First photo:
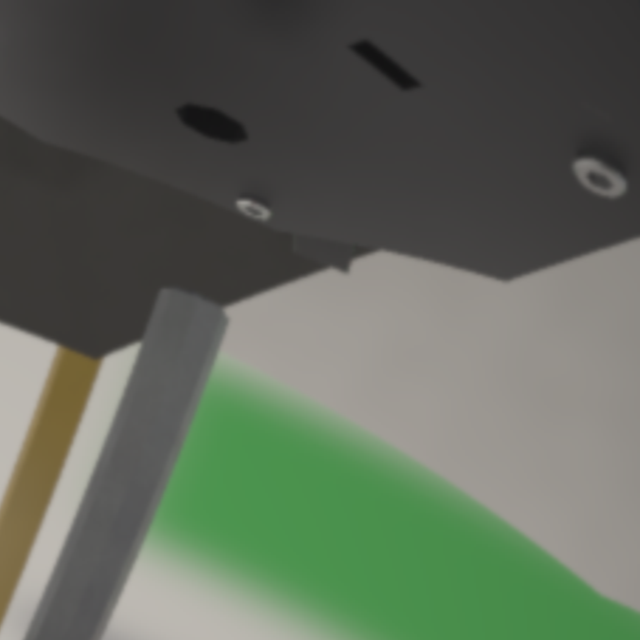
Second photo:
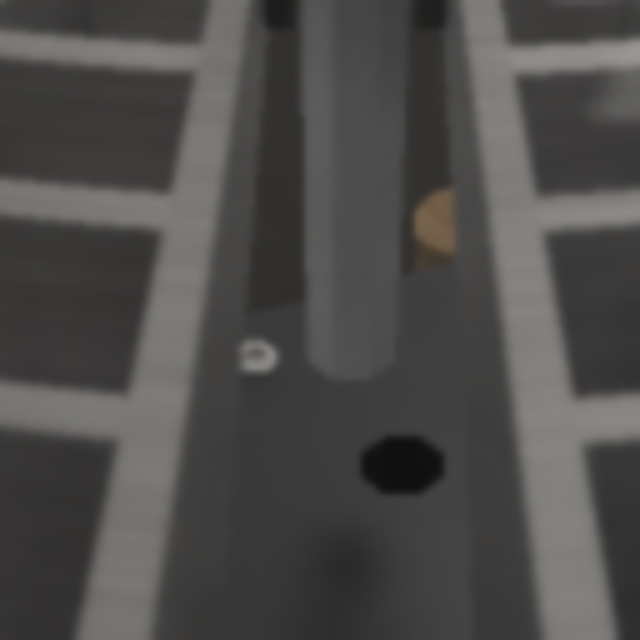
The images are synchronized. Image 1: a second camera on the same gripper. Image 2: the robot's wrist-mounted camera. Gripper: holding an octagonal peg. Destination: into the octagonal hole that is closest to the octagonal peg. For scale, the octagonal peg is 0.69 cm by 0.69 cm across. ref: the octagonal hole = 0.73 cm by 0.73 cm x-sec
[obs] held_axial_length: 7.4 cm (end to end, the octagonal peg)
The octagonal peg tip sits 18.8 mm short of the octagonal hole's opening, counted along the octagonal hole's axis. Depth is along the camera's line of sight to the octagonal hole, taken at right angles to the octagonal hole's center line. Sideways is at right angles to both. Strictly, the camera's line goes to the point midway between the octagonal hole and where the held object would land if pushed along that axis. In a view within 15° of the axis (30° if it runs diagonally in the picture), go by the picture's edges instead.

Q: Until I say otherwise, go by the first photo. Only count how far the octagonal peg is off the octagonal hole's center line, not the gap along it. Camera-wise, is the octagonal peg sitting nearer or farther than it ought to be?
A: farther
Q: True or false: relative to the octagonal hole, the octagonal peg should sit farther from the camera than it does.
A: False
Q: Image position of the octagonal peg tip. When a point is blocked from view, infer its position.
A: [196, 301]
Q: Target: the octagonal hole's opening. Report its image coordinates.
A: [211, 123]
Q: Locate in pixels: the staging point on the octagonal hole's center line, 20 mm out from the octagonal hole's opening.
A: [158, 292]
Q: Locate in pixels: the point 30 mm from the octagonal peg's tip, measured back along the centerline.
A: [92, 569]
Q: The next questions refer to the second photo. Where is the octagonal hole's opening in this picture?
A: [402, 465]
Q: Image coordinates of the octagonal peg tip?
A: [351, 351]
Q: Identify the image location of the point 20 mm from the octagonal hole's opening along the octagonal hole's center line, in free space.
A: [405, 345]
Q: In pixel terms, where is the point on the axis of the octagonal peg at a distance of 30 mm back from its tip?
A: [354, 111]
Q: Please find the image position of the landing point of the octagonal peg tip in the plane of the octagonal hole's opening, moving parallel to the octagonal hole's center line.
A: [352, 463]
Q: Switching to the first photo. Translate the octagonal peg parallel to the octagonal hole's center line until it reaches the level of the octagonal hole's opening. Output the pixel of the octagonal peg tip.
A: [245, 145]
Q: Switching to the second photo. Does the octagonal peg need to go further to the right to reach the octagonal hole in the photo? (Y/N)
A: Y
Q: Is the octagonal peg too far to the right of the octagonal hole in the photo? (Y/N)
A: N
